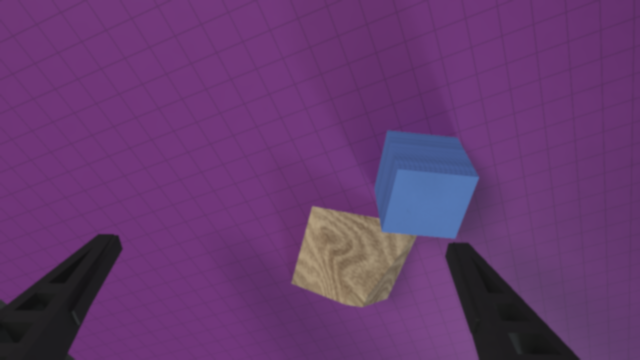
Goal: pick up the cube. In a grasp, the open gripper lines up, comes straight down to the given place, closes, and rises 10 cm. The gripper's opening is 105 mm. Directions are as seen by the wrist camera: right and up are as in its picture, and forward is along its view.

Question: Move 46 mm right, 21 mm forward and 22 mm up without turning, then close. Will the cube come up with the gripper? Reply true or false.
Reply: true

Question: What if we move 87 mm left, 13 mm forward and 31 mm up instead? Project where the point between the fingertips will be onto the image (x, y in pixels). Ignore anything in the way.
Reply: [41, 151]

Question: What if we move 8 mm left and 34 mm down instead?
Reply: [260, 349]

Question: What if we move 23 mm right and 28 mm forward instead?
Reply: [349, 234]
